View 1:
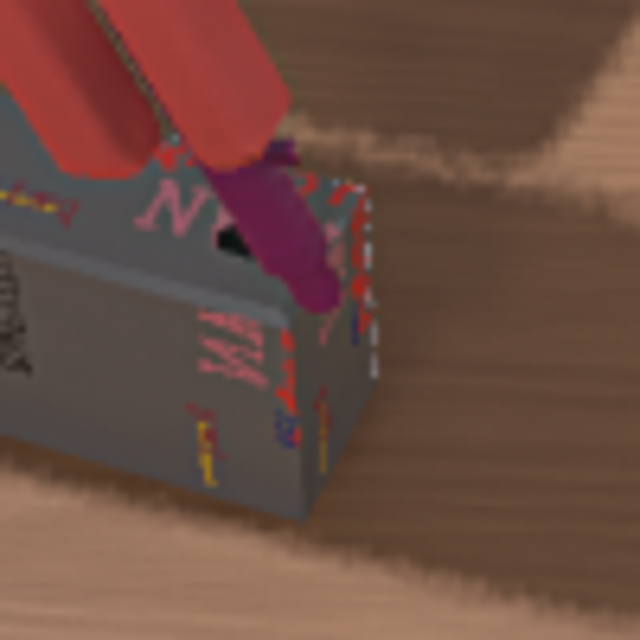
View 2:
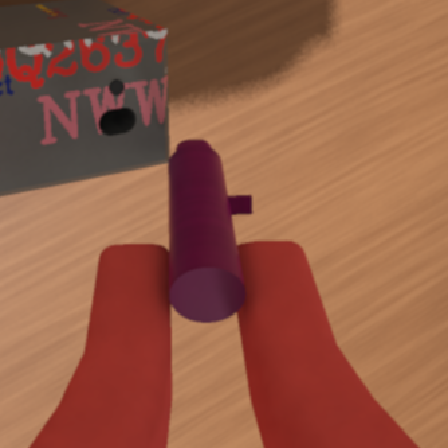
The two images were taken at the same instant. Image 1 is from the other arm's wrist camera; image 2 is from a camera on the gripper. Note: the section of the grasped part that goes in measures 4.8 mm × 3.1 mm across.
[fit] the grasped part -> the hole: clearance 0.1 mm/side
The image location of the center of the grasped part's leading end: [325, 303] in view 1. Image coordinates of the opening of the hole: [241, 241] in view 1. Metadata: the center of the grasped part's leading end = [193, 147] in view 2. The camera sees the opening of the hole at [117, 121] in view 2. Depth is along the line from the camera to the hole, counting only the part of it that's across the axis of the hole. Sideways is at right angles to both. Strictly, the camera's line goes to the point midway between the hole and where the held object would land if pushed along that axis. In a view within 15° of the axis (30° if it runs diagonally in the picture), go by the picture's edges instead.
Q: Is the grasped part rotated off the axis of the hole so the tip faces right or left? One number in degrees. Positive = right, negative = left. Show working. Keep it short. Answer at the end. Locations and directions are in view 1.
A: Tip at [325, 303]
10 mm back along its center line: [275, 221]
If it were straight, that would be at [319, 225]
The difference has a component of 44.2 px left
At about 11.61 px/mm, that's 44.2 / 11.61 = 3.8 mm
Its tail end leans asin(3.8 / 10) = 22° that way, so its tip points right
Answer: 22

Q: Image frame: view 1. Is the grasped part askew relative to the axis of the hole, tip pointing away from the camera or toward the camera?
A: Toward

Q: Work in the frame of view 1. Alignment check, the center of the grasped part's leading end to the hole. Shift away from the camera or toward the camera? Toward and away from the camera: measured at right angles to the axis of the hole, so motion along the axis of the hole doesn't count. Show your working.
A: View 1: tip at [325, 303], hole at [241, 241]
View 2: tip at [193, 147], hole at [117, 121]
Let g be the gap along the axis, d the offset away from view 1's camera, and s the offset to the right in view 1
s ≈ 6.9 mm
In view 1 it looks -6.1 mm out along the axis: 0.69 g + 0.73 d - 0.01 s = -6.1
In view 2 it looks 10.1 mm out along the axis: 0.47 g - 0.83 d + 0.29 s = 10.1
Solving: g = 1.0 mm, d = -9.2 mm
Answer: Away
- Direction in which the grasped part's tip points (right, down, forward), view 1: [0.42, 0.69, 0.59]
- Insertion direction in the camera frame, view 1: [0.03, 0.65, 0.76]
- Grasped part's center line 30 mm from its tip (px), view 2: [204, 262]
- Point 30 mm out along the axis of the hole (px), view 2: [234, 213]
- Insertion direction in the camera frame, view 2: [-0.42, -0.25, 0.87]
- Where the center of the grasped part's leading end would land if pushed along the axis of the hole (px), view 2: [190, 145]
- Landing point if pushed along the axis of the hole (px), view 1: [325, 310]
